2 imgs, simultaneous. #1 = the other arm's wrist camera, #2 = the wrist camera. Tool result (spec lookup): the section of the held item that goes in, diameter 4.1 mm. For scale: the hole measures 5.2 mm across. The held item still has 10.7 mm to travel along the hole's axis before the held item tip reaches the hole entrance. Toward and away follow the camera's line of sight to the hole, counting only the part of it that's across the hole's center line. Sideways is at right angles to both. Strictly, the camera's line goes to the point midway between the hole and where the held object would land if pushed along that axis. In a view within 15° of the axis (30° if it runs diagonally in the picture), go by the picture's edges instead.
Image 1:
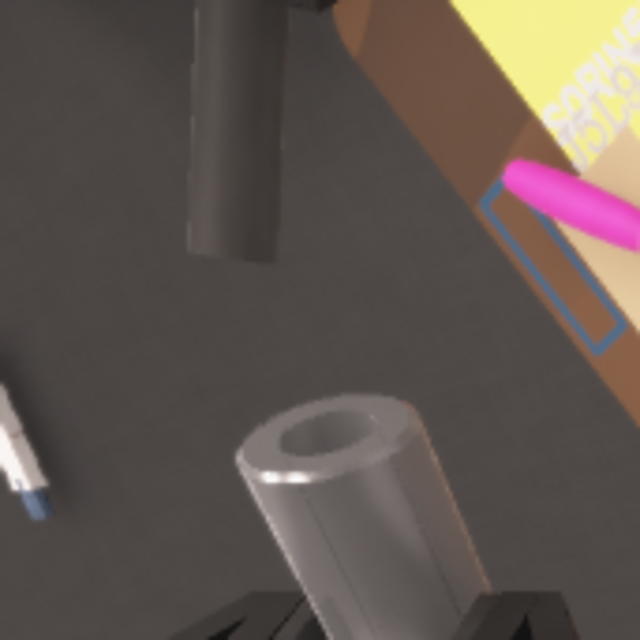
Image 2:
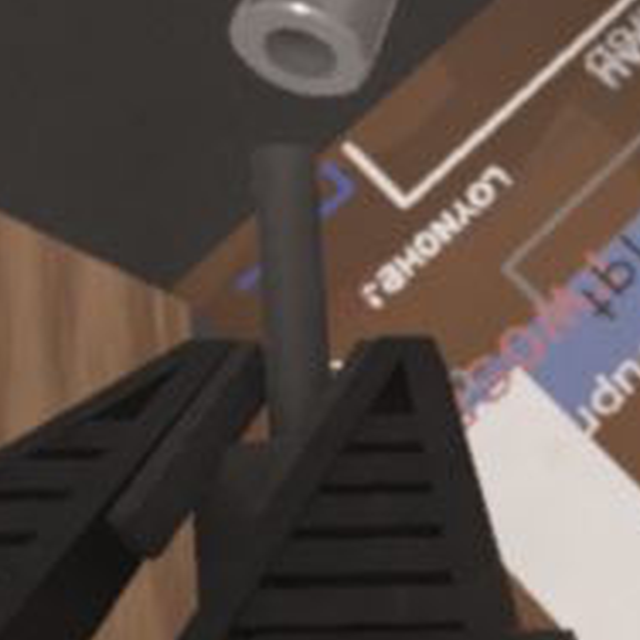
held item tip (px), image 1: (233, 258)
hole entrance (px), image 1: (327, 432)
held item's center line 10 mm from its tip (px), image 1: (241, 70)
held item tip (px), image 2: (284, 152)
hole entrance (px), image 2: (300, 53)
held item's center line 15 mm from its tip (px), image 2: (297, 352)
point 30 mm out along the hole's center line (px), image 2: (167, 369)
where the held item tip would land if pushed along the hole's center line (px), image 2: (324, 54)
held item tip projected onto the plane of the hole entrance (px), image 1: (311, 423)
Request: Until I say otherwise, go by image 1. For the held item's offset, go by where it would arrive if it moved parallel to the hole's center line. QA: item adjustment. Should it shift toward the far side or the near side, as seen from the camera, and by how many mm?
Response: Near side, 1.7 mm
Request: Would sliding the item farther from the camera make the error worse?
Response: Yes
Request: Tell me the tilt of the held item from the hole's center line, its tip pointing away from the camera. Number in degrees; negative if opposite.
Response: -17.3
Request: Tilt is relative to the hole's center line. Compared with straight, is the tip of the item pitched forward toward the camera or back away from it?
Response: The tip is pitched forward toward the camera.
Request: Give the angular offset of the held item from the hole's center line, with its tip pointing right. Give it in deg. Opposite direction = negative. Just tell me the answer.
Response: -24.3
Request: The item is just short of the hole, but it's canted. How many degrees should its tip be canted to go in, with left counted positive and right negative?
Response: -24.3°
